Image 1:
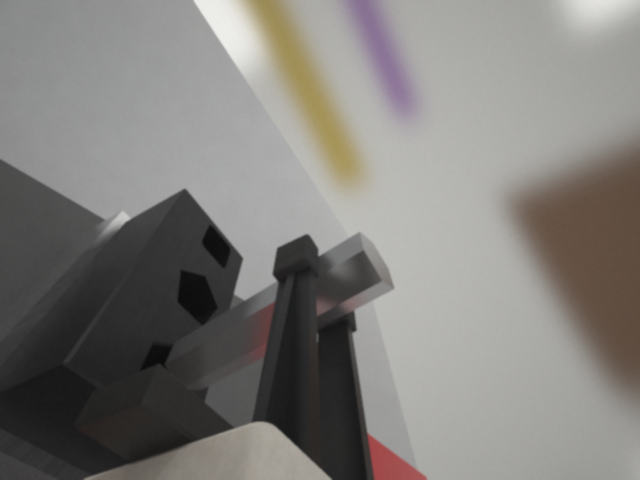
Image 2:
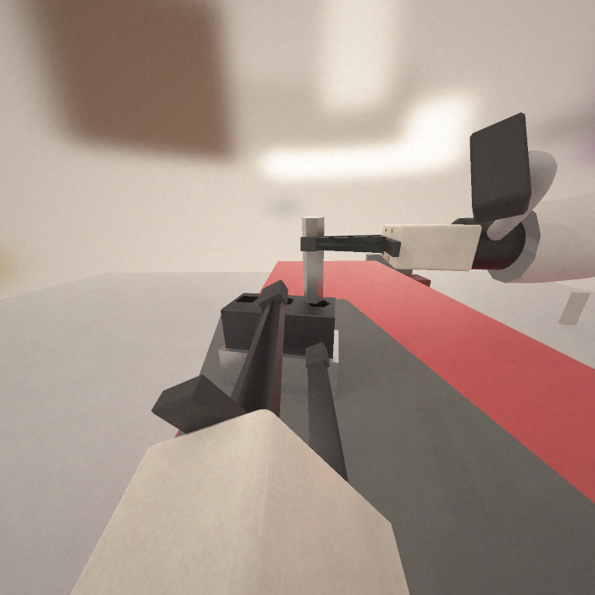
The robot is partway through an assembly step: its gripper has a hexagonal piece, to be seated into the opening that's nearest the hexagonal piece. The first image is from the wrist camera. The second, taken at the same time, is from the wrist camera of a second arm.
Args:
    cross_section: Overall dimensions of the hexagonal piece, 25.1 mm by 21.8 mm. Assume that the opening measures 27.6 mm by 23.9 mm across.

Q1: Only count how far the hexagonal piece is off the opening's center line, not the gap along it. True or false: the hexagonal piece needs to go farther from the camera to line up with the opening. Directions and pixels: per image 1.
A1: False
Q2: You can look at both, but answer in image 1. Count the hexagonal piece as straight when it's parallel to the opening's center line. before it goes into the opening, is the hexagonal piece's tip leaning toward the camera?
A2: no
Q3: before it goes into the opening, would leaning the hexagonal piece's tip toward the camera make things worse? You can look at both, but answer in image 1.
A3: no
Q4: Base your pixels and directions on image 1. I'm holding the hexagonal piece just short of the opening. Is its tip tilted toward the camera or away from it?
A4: Away from the camera.
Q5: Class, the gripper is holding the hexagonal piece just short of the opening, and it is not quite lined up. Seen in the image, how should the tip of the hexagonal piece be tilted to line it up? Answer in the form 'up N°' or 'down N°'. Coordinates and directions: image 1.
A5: up 6°
